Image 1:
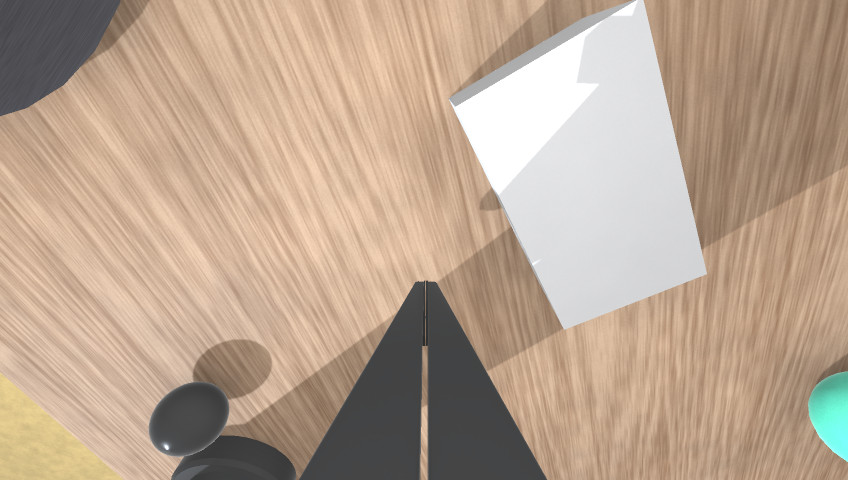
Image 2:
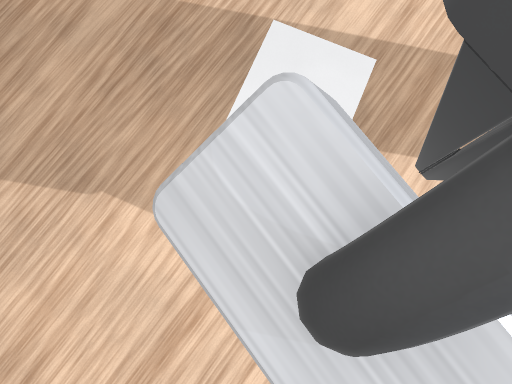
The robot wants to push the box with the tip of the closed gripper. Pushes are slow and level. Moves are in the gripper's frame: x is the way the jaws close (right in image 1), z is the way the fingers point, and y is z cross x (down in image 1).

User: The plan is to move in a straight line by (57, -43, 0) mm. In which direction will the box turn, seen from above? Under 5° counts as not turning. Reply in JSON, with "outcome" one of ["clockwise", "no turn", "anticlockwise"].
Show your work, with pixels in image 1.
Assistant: The push goes from (425, 285) to (563, 201).
In image 1, it goes mostly right.
The center of mass is at (572, 182). Projected to the push's height, it's at (581, 189).
The push's line passes through the center of mass.
Pushing right, through the center of mass, slides it with almost no turn.
Answer: {"outcome": "no turn"}

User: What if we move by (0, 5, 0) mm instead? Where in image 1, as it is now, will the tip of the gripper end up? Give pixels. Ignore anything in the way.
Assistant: (425, 294)

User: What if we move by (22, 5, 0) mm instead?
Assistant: (471, 293)

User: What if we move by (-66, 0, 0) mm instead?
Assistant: (286, 283)

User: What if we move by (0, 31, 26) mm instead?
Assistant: (425, 304)
